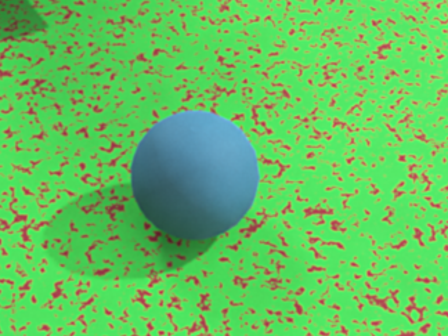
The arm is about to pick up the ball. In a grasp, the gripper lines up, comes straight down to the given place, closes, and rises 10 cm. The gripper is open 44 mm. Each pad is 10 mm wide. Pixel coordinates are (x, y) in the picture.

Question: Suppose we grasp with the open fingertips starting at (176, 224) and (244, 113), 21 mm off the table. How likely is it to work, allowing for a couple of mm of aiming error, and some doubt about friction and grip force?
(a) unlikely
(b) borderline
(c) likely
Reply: b
